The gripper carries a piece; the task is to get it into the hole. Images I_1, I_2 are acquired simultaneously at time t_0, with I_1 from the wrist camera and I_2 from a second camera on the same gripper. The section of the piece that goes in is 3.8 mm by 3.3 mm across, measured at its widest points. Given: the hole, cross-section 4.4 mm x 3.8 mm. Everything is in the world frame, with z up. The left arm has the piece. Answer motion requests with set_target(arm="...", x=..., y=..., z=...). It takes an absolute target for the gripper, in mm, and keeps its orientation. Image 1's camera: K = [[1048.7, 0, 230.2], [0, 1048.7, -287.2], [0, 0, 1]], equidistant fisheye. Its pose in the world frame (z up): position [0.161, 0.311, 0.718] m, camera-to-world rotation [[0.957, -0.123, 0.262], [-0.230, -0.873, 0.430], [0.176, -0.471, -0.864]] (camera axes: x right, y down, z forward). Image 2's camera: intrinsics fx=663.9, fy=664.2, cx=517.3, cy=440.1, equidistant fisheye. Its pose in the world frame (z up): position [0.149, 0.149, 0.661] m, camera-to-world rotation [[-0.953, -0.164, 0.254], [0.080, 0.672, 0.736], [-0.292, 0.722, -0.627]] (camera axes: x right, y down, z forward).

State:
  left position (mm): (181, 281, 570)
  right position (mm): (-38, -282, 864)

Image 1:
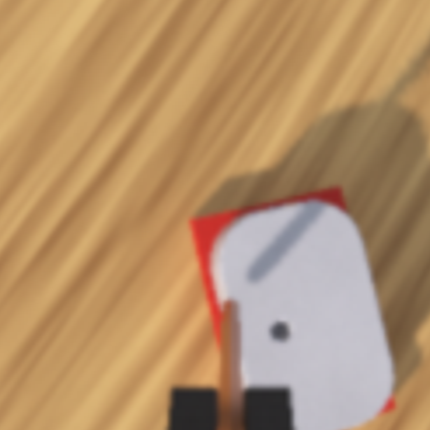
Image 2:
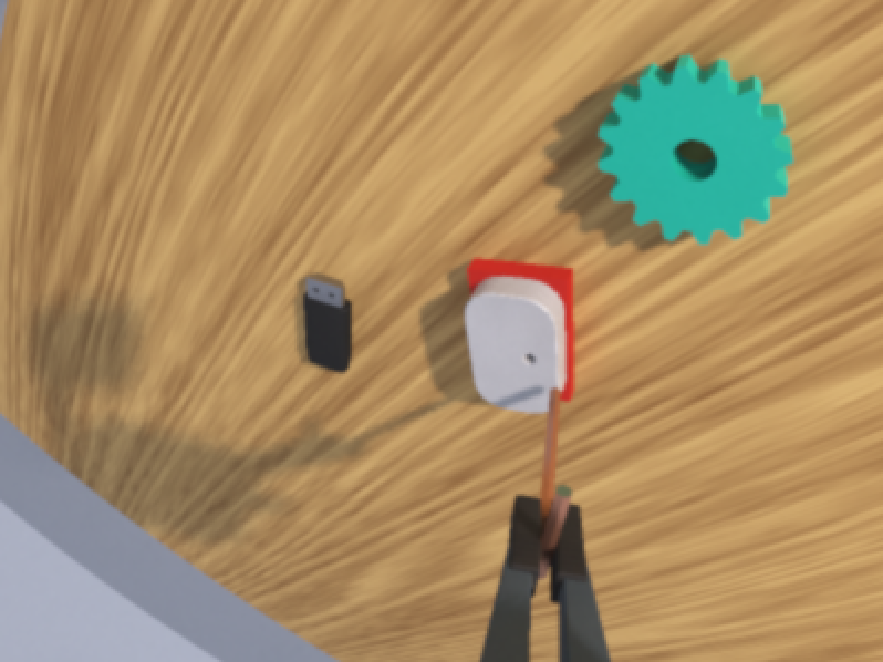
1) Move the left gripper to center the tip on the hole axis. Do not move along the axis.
set_target(arm="left", x=190, y=273, z=570)
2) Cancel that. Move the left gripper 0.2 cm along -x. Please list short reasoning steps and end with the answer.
Now at (181, 281, 570)
Move by (-2, 0, 0)
x: 181 - 2 = 179
y: 281 + 0 = 281
z: 570 + 0 = 570
So: set_target(arm="left", x=179, y=281, z=570)
